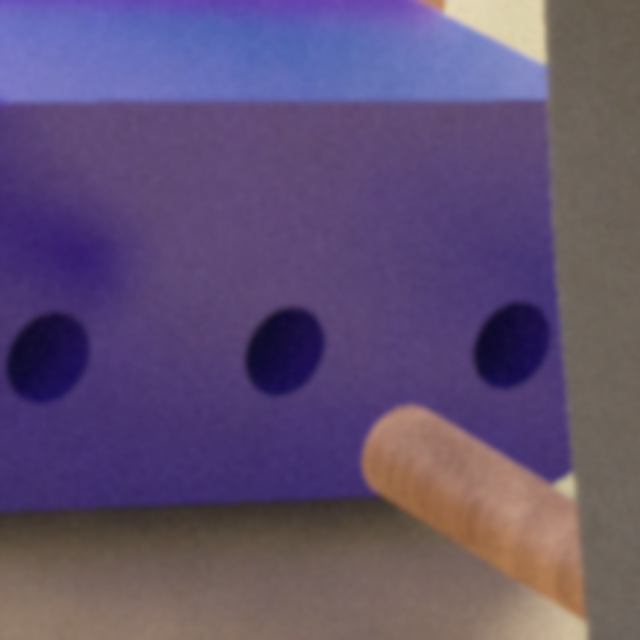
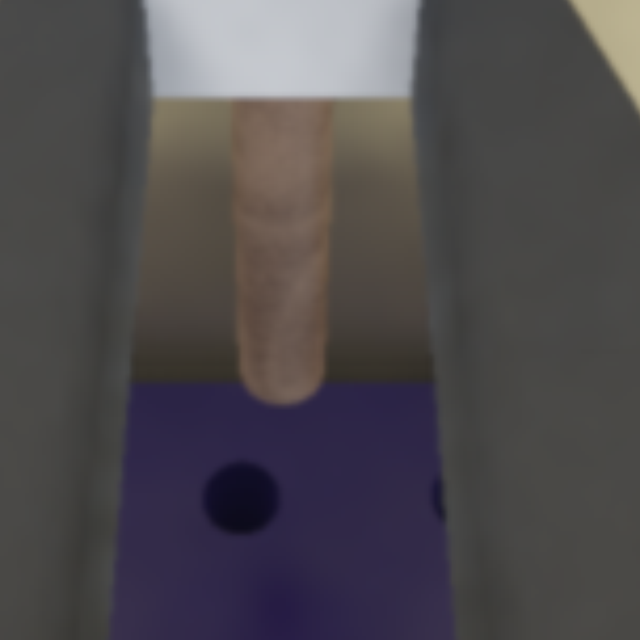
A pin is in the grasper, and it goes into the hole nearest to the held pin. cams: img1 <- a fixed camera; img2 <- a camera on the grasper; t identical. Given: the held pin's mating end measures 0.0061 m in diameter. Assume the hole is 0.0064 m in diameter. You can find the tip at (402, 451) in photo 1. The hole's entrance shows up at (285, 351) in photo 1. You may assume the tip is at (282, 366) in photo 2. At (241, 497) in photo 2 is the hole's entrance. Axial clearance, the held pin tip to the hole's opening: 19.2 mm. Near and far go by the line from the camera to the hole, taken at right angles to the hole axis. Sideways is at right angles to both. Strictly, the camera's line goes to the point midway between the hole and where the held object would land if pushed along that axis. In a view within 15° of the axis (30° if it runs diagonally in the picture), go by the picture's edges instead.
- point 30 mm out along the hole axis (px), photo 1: (541, 508)
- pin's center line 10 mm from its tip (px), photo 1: (491, 505)
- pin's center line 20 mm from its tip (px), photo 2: (282, 191)
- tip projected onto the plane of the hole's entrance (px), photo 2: (282, 497)
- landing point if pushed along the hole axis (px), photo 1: (243, 353)

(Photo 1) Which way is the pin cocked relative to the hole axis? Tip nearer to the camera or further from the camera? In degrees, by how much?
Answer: 0.0 degrees
